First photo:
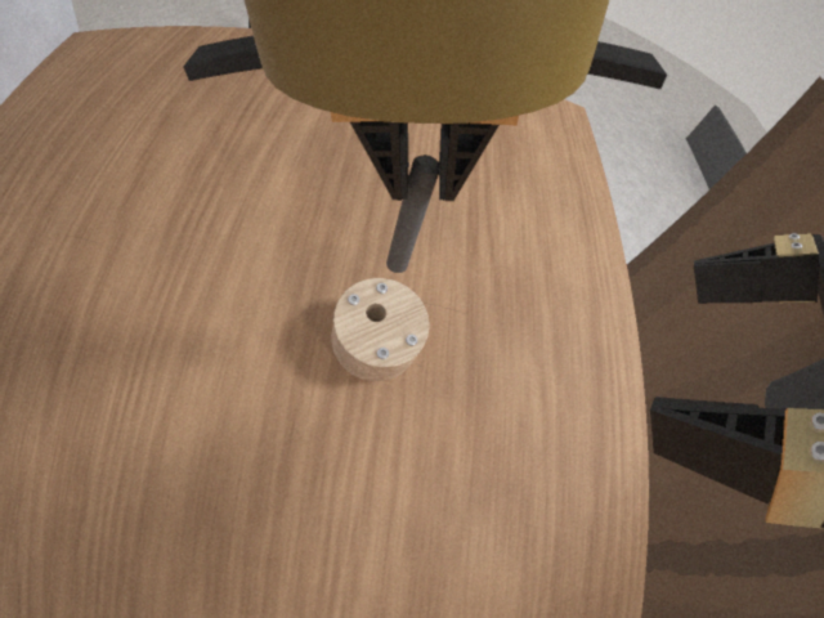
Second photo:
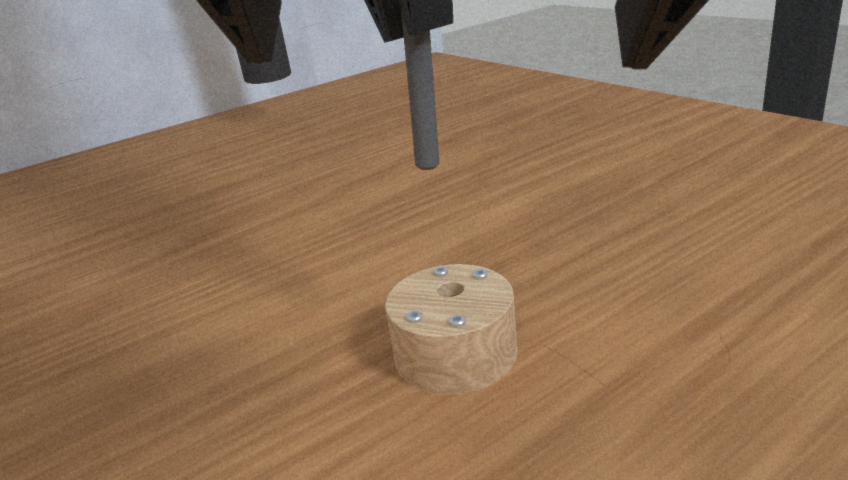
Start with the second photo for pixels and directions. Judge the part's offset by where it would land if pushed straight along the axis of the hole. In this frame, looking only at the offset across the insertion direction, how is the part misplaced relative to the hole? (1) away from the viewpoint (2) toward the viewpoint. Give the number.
2
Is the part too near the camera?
Yes
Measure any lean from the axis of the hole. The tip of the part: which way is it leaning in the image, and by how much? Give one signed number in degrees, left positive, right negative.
3°
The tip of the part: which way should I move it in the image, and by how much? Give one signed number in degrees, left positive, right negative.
-3°
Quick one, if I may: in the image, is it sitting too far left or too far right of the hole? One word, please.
left
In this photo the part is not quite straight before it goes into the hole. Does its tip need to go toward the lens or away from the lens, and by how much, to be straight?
Away from the lens, 3°
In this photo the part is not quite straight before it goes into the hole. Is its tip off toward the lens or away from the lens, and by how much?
Toward the lens, 3°
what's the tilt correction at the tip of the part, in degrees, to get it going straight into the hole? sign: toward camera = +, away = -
-3°
